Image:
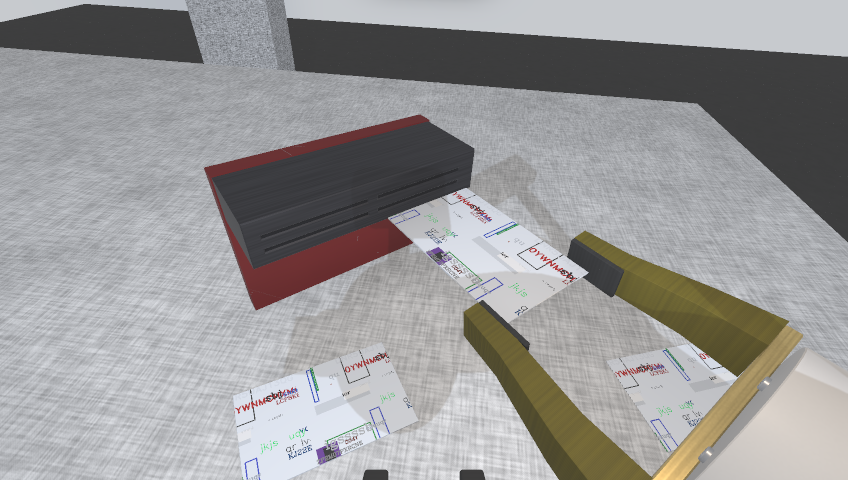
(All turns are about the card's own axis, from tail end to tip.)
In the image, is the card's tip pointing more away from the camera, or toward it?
Away
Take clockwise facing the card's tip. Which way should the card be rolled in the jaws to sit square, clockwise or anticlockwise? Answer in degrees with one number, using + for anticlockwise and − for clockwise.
-7.5
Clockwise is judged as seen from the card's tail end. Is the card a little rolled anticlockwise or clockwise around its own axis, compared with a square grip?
Clockwise
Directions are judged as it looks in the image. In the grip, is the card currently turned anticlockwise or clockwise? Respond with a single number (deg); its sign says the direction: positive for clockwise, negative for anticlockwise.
7.5
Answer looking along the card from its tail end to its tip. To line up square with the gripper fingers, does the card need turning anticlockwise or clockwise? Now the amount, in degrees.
7.5 deg anticlockwise
